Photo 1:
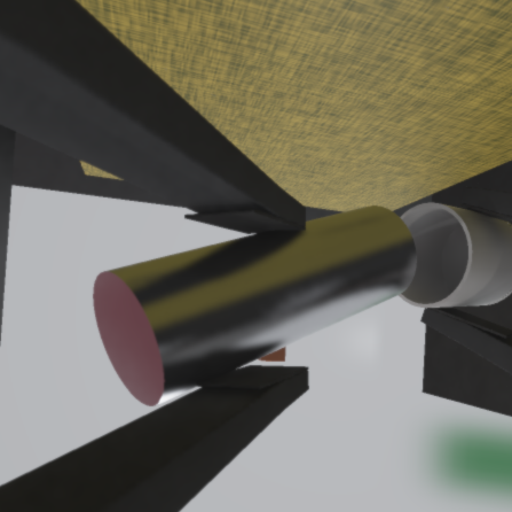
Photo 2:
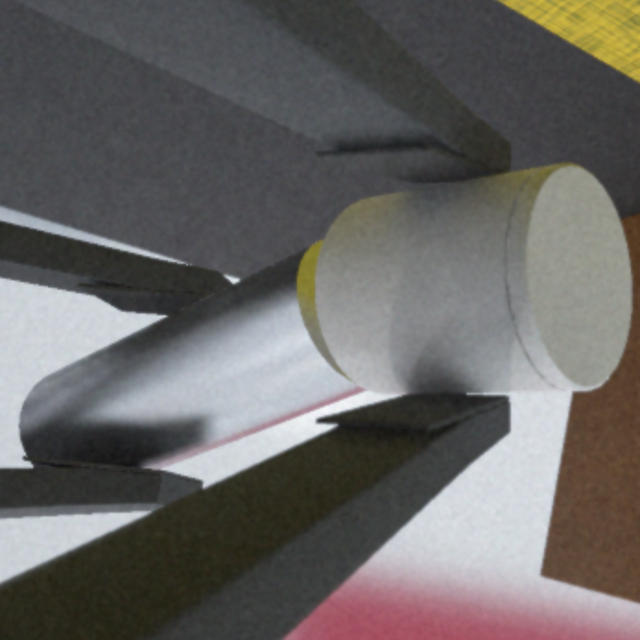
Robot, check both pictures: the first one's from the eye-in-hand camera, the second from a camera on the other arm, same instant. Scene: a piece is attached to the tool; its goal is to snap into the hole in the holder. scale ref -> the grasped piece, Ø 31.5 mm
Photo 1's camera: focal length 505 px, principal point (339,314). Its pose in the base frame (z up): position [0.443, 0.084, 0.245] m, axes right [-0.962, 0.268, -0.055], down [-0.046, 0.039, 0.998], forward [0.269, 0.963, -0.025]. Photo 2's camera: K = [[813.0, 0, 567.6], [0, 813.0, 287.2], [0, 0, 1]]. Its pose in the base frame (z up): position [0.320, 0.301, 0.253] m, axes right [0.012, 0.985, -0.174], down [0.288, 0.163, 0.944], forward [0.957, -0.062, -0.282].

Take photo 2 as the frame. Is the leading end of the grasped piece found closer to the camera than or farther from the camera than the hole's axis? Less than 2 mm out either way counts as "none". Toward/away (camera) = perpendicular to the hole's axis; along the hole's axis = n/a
farther
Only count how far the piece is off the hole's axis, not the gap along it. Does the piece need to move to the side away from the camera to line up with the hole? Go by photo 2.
No
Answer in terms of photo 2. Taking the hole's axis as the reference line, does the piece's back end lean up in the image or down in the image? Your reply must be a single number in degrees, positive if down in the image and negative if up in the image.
15
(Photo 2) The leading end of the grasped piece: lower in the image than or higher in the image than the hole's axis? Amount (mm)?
2.4 mm lower
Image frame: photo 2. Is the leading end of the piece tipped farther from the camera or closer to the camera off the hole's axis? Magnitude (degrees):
5° farther
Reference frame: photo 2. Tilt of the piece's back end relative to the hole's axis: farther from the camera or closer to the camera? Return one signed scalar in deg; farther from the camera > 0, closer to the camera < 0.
-5
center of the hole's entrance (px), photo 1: (425,255)
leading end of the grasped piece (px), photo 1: (378,252)
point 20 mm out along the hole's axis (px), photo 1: (389,252)
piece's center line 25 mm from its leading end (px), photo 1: (325,271)
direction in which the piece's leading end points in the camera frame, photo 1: [0.69, -0.30, 0.66]
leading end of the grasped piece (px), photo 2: (356,311)
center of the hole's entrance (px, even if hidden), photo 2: (389,295)
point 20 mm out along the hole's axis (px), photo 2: (311,303)
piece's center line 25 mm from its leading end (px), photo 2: (268,349)
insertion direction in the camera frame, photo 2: [0.87, -0.08, -0.48]
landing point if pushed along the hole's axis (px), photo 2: (418,305)
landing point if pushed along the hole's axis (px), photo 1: (406,255)
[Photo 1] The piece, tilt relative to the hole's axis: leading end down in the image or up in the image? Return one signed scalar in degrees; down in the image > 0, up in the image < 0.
-16
